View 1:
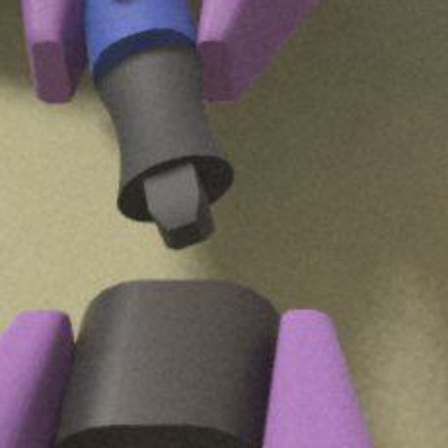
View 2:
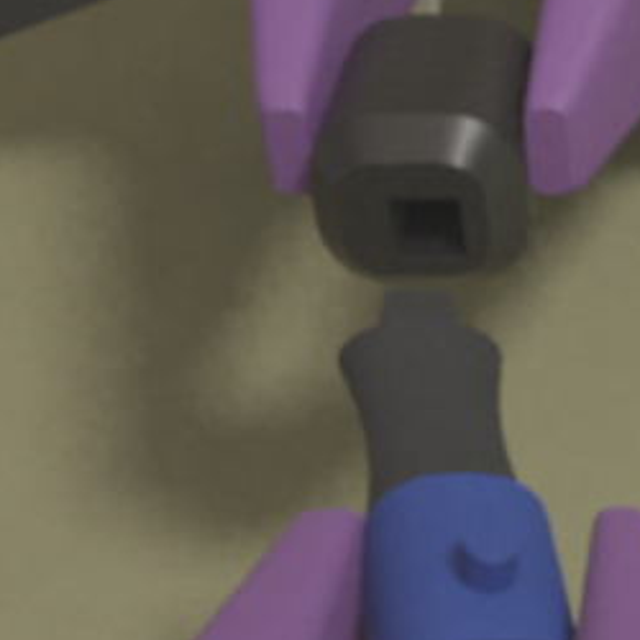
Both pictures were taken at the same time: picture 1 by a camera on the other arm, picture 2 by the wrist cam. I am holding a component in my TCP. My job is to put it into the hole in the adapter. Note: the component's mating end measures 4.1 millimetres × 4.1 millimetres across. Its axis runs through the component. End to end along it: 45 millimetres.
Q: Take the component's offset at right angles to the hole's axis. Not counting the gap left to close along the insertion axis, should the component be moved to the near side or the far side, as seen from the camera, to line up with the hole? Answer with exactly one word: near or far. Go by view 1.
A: far
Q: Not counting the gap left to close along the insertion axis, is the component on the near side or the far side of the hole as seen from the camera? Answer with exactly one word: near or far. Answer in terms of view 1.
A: near
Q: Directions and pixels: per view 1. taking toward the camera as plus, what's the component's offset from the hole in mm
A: +1.0 mm
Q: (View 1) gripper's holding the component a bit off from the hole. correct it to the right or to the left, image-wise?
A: to the right
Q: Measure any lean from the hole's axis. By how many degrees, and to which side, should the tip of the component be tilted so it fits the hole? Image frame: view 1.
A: 14.4° to the left
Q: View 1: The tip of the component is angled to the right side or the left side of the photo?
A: It is angled to the right side.
